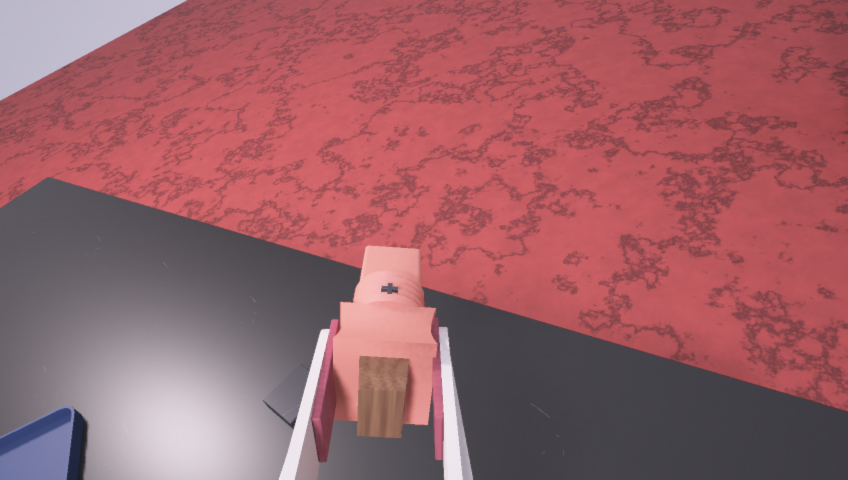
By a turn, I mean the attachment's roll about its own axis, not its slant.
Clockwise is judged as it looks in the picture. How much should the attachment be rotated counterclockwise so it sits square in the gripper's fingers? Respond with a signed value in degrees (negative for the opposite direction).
5
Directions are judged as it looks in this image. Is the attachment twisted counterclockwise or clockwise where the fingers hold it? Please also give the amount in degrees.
clockwise, 5°
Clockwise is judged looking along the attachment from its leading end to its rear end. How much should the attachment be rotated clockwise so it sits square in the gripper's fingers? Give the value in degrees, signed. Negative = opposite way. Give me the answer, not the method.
5
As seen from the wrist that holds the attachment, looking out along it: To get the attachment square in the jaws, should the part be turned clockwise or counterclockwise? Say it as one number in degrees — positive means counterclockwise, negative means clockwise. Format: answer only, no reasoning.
5
